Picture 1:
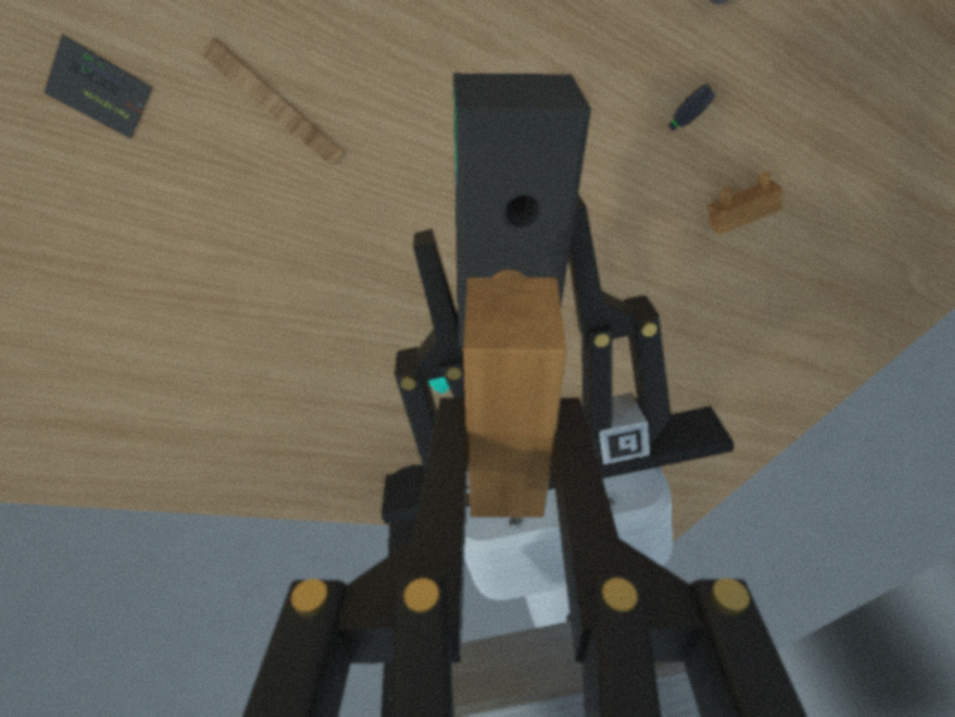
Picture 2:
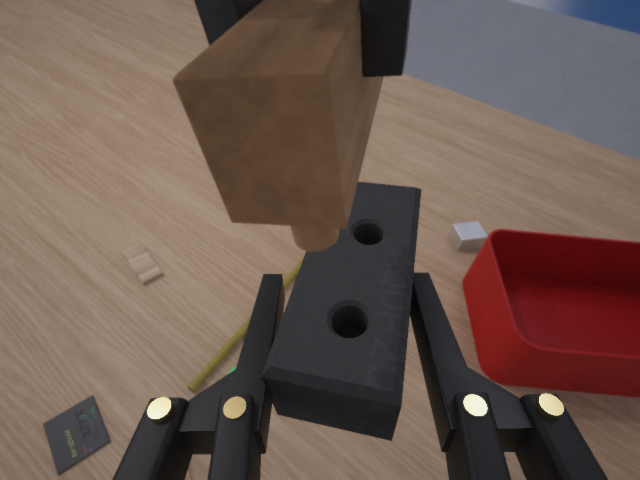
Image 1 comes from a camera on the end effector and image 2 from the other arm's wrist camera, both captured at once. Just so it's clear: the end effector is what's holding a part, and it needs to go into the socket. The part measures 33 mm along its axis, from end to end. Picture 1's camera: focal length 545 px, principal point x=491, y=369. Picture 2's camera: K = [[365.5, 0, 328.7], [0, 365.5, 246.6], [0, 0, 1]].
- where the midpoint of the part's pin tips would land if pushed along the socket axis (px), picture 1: x=497, y=268
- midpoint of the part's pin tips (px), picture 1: x=507, y=336
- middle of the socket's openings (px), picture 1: x=519, y=263
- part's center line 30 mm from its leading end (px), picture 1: x=510, y=437
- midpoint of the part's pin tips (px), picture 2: x=332, y=186
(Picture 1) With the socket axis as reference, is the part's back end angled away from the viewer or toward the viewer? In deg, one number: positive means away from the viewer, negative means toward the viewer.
-1
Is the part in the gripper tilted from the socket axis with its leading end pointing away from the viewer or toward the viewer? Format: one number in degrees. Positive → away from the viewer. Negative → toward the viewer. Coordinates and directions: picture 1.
+1
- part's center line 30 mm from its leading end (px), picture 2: x=310, y=23
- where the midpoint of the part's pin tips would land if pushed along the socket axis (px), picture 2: x=336, y=271
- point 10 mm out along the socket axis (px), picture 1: x=523, y=285
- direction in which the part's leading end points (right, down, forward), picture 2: [0.12, 0.69, 0.71]
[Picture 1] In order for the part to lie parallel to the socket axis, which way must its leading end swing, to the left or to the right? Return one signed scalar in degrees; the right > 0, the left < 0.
-4
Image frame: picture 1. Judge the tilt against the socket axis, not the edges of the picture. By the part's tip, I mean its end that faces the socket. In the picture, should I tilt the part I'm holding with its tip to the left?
Yes
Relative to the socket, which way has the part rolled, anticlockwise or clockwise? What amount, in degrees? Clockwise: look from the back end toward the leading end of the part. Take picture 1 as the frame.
anticlockwise, 1°
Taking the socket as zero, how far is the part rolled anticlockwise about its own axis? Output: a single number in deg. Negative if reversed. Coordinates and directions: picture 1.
+1
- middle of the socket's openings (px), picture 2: x=360, y=270
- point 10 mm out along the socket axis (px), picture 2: x=360, y=245
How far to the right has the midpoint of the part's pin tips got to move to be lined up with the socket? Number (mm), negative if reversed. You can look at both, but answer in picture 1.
+6.1
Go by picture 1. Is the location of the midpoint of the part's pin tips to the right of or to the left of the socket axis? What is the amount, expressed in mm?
left, 6.1 mm
